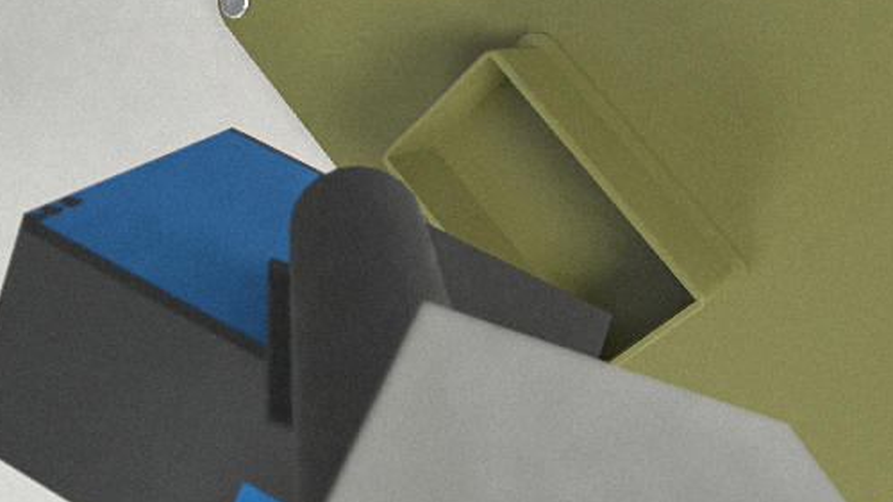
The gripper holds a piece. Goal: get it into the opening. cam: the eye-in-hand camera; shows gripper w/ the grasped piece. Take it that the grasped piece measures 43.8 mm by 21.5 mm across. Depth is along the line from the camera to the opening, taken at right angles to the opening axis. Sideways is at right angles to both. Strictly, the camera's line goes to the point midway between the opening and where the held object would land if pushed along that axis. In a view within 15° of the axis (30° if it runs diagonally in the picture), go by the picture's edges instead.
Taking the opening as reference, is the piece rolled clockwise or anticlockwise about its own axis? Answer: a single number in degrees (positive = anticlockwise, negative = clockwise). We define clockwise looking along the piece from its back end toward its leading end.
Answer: 22
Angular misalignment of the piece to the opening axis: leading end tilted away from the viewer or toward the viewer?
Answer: Away
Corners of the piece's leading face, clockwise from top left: (239, 135), (601, 315), (515, 469), (182, 289)
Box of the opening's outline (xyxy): [386, 55, 696, 389]
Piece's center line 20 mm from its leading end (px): (315, 366)
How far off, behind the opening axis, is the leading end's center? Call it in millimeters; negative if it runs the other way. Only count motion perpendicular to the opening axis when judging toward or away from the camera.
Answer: -3.6
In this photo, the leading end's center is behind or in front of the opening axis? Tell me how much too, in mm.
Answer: 3.6 mm in front
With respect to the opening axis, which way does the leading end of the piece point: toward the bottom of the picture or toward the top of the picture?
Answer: Up
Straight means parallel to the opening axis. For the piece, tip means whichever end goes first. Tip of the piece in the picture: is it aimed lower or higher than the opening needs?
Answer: higher
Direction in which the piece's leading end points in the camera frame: [0.39, -0.27, 0.88]
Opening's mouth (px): (530, 224)
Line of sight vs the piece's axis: 24 deg
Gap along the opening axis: 55.0 mm
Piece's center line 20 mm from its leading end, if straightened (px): (274, 347)
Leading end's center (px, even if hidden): (376, 301)
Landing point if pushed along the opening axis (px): (554, 220)
